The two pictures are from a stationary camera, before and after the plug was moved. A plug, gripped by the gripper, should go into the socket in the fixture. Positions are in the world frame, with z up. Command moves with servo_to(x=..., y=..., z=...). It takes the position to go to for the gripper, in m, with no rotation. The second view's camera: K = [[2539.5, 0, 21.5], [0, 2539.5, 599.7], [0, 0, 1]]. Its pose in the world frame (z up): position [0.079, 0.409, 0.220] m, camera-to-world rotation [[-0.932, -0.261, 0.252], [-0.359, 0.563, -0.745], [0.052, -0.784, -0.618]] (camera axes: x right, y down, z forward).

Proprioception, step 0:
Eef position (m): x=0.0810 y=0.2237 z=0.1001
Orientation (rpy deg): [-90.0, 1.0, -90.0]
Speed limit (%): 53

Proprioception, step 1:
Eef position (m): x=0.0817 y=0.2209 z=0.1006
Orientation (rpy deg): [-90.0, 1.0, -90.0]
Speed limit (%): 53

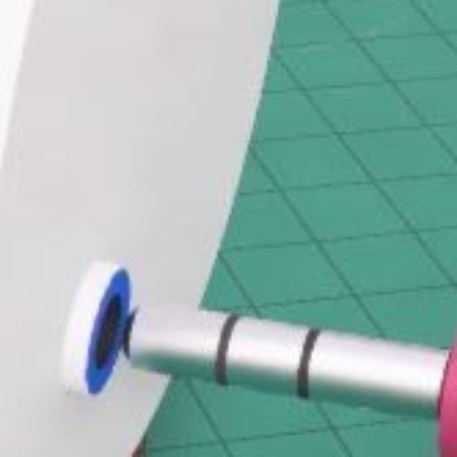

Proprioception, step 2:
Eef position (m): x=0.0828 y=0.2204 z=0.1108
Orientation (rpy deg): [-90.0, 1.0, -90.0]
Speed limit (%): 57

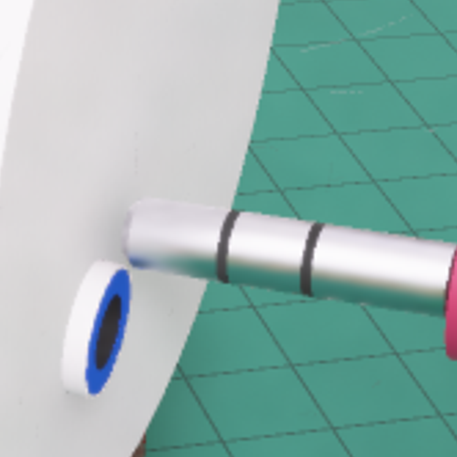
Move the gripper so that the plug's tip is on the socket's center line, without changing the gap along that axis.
servo_to(x=0.0828, y=0.2231, z=0.1017)
